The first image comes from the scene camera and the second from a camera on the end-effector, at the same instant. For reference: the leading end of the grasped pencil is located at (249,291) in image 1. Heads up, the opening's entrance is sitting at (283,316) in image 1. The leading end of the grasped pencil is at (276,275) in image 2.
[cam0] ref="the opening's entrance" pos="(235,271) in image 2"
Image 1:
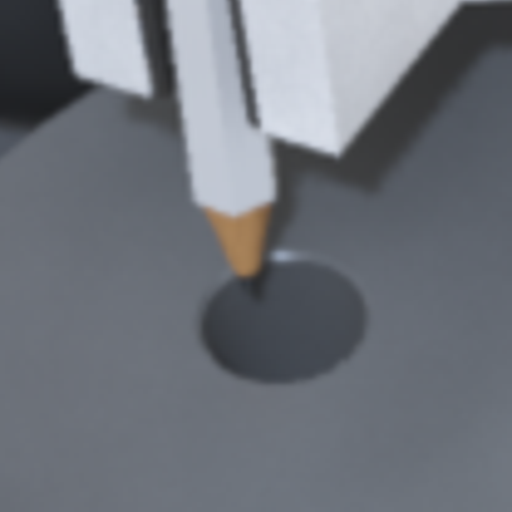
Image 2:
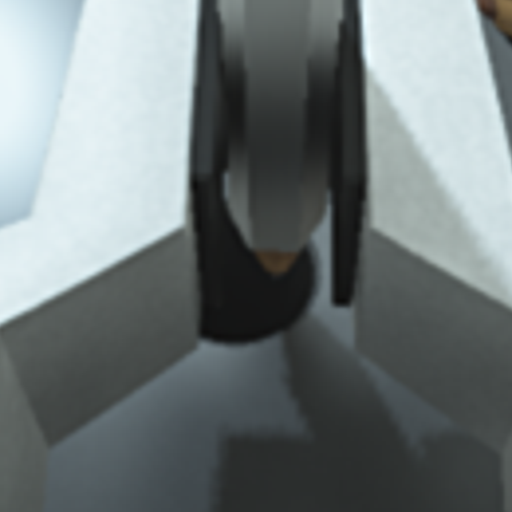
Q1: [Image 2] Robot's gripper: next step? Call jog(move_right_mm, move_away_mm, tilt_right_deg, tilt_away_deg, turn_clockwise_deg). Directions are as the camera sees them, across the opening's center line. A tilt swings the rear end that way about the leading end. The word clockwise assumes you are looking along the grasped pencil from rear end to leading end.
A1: jog(-4.3, 1.0, 0, 2, 0)
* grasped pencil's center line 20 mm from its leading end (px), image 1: (230,149)
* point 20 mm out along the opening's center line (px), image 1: (263,180)
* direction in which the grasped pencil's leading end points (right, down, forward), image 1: [0.05, 0.63, 0.77]
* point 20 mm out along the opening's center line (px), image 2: (231,181)
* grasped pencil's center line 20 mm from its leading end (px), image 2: (277,192)
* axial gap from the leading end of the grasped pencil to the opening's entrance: 1.0 mm
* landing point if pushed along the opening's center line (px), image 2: (276,279)
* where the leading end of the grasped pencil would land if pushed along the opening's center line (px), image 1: (250,298)

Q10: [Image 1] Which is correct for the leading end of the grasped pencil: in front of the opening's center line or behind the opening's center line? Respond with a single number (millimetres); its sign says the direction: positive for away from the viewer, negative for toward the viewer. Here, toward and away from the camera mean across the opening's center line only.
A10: +3.1

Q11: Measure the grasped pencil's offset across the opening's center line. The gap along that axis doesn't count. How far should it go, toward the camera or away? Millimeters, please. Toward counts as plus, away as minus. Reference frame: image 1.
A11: +3.1 mm

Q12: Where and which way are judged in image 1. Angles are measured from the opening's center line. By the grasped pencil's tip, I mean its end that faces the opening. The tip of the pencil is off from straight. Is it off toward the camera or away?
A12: toward
